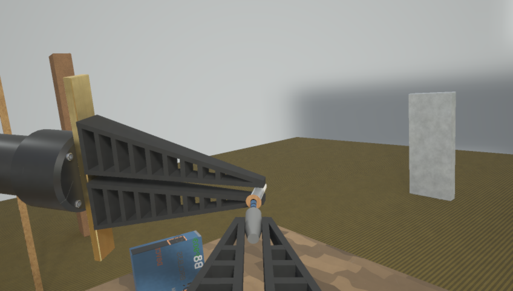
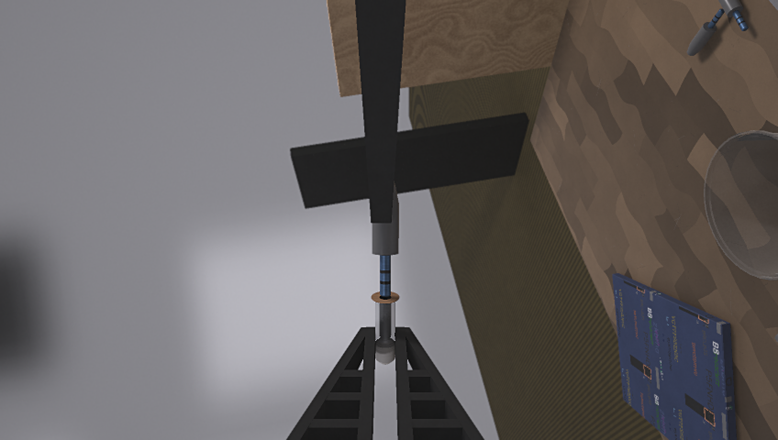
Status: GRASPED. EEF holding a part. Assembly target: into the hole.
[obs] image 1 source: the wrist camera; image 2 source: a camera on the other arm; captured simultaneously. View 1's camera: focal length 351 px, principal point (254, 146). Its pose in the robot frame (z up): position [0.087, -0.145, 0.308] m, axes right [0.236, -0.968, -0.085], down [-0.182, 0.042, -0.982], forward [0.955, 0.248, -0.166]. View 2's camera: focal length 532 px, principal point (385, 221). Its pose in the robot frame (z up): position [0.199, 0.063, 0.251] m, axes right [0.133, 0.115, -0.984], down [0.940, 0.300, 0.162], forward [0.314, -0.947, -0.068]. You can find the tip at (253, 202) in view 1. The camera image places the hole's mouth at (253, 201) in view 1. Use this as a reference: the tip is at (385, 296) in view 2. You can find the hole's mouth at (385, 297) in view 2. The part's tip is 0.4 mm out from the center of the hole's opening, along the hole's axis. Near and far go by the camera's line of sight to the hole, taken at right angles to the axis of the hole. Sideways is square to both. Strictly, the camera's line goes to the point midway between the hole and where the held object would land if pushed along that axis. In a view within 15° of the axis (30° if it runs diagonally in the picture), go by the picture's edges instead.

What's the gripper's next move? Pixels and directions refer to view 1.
Swing the part's tail end 12° left and 5° away from the camera, pivoting on its tip. Then guide it straight in.
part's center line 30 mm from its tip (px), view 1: (253, 230)
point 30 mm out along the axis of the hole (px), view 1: (240, 229)
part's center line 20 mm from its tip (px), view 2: (385, 234)
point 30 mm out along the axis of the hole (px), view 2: (385, 208)
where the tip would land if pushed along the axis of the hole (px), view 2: (385, 297)
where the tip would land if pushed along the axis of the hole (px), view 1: (253, 201)
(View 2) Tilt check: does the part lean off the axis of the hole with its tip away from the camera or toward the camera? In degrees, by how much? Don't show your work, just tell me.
toward, 13°
